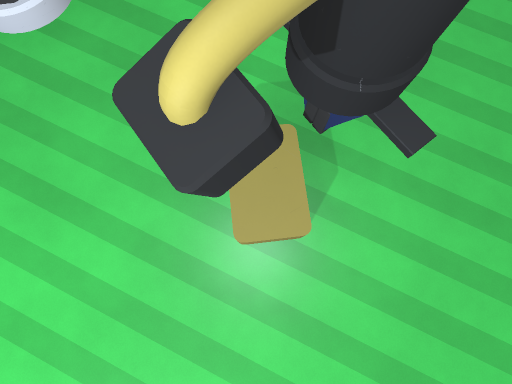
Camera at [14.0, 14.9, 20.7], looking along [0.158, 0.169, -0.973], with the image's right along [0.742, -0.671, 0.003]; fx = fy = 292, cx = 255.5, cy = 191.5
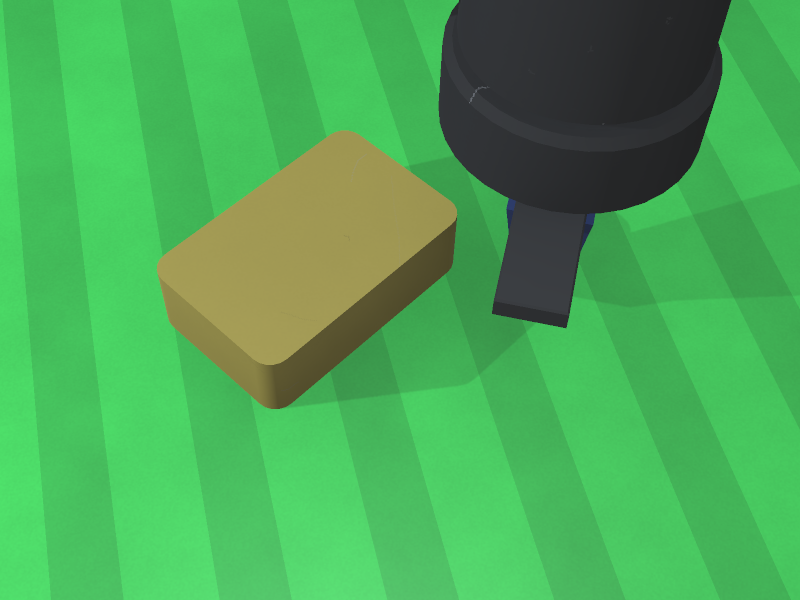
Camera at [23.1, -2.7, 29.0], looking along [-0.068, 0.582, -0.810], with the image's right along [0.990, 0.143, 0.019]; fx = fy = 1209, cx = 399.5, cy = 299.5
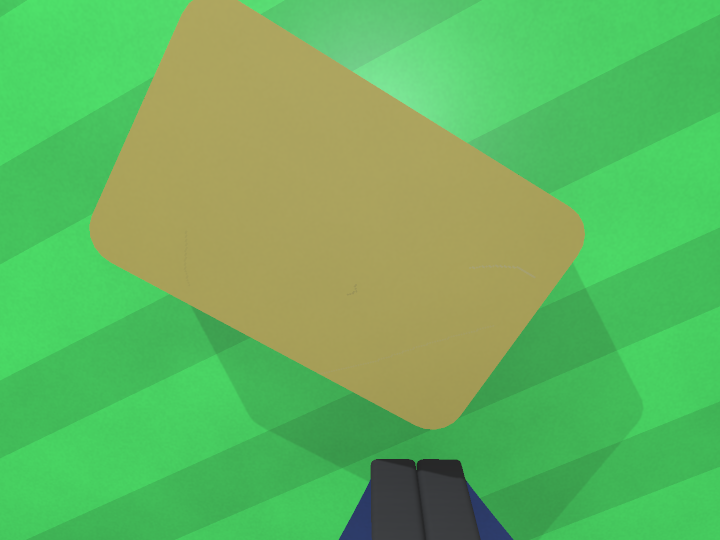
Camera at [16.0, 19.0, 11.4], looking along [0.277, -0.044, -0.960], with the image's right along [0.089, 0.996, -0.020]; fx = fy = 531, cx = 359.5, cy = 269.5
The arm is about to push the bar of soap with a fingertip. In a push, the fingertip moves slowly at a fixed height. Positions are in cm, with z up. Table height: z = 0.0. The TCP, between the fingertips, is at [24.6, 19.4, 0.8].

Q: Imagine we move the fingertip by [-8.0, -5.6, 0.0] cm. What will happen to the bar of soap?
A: It slides, and turns clockwise by about 15° (seen from above).
